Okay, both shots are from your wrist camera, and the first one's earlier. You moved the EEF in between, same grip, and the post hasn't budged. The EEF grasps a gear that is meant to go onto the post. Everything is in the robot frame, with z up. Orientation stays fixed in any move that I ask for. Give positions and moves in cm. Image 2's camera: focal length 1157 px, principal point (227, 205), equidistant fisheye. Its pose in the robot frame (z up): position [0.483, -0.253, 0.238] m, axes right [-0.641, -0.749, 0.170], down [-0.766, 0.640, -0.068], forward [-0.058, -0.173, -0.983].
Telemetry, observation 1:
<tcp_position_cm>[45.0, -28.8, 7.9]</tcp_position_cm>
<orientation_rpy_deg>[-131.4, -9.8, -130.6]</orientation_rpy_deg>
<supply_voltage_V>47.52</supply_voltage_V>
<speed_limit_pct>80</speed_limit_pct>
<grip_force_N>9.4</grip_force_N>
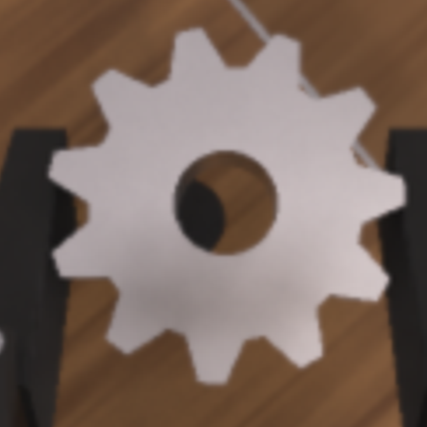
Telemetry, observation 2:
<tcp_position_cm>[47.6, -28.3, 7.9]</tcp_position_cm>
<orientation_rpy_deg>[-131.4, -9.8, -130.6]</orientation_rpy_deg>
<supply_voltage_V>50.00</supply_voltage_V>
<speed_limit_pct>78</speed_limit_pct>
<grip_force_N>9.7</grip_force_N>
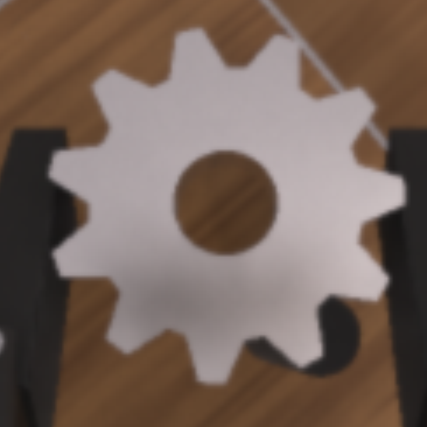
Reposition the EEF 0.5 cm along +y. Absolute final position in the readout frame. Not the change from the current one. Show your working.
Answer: Now at [47.6, -28.3, 7.9]
Move by [0.0, 0.5, 0.0]
x: 47.6 + 0.0 = 47.6
y: -28.3 + 0.5 = -27.8
z: 7.9 + 0.0 = 7.9
=> [47.6, -27.8, 7.9]

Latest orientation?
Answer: [-131.4, -9.8, -130.6]
